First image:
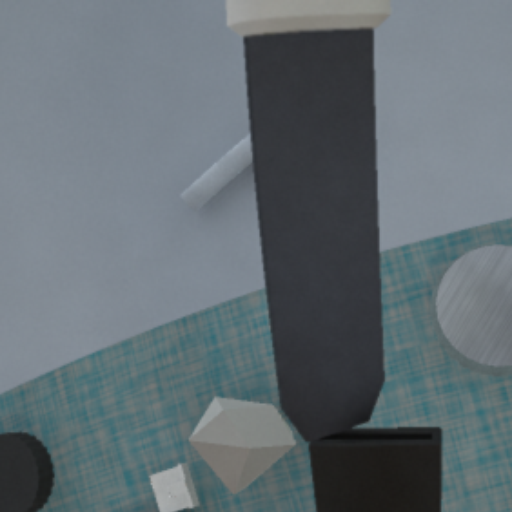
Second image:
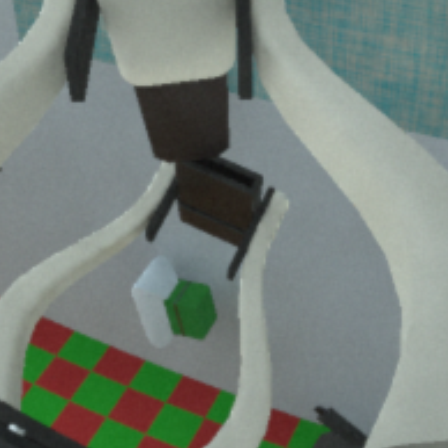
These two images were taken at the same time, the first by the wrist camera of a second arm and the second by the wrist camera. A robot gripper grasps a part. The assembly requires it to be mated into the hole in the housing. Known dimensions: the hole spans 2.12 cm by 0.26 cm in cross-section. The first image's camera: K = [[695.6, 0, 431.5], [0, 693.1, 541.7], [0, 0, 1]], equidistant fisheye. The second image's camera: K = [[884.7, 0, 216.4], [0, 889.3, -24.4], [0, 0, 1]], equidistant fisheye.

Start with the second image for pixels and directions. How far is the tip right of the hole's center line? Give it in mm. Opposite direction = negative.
-6.7
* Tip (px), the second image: [193, 158]
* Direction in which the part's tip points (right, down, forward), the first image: [0.00, 0.76, 0.65]
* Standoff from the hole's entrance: 1.7 mm
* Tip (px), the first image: [337, 431]
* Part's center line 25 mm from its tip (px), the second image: [188, 129]
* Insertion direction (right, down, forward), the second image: [0.01, 0.50, 0.87]
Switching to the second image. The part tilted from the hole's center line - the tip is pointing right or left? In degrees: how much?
1° right
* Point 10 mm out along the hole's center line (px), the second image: [217, 155]
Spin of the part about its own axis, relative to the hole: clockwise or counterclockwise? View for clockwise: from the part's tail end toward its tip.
Counterclockwise
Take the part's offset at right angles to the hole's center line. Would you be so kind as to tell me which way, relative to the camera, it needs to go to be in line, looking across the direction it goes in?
Toward the camera
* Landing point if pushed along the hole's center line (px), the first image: [337, 438]
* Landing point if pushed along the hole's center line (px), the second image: [193, 160]
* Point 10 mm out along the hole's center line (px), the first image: [373, 387]
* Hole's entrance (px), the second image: [218, 167]
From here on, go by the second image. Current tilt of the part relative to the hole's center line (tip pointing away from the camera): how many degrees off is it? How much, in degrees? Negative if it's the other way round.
1
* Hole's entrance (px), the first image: [375, 434]
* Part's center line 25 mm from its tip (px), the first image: [326, 306]
